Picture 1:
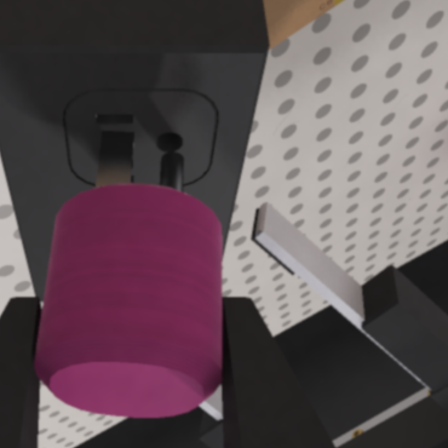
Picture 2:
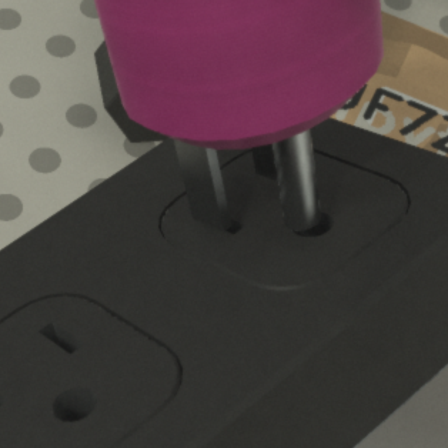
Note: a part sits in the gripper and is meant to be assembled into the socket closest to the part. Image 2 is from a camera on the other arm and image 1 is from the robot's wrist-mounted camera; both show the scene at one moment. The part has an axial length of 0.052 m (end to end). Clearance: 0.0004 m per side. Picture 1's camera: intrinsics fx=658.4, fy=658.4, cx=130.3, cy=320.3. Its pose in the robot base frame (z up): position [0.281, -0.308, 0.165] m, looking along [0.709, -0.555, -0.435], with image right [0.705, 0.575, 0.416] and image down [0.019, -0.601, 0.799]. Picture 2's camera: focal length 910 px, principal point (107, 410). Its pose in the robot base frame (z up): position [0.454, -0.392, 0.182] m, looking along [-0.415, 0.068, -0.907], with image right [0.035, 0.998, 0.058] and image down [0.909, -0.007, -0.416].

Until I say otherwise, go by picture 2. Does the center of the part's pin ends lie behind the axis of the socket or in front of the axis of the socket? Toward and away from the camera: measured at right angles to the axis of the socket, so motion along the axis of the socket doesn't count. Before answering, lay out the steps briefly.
Picture 2: leading end at (271, 211), socket at (279, 210)
Picture 1: leading end at (143, 156), socket at (140, 142)
Let g be the gap along the axis, d the offset away from picture 2's camera, and s the offset to the right in picture 2
s ≈ -1.2 mm
In picture 2 it looks 0.1 mm out along the axis: 0.81 g + 0.58 d = 0.1
In picture 1 it looks 2.8 mm out along the axis: 0.72 g - 0.48 d - 0.49 s = 2.8
Solving: g = 1.7 mm, d = -2.1 mm
=> In front
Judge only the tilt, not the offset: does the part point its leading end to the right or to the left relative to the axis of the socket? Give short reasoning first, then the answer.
Leading end at (271, 211)
20 mm back along its center line: (247, 73)
If it were straight, that would be at (255, 75)
The difference has a component of 8.0 px to the left
At about 8.38 px/mm, that's 8.0 / 8.38 = 1.0 mm
Its rear end leans asin(1.0 / 20) = 3° that way, so its leading end points to the right
=> Right
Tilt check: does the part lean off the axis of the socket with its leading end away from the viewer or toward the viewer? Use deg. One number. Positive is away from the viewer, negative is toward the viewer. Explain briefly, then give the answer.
If it were straight, the part would be seen about 55° from end-on
It's seen about 57° from end-on
Its rear end leans 57 - 55 = 2° away from the viewer, so its leading end points toward the viewer
=> -2
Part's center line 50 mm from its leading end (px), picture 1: (127, 381)
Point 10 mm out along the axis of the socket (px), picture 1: (140, 180)
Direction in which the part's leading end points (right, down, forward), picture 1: [0.07, -0.88, 0.47]
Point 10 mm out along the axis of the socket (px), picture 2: (273, 147)
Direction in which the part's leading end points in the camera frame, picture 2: [0.26, 0.70, 0.67]
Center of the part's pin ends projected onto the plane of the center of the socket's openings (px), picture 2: (272, 220)
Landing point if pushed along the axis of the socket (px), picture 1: (143, 150)
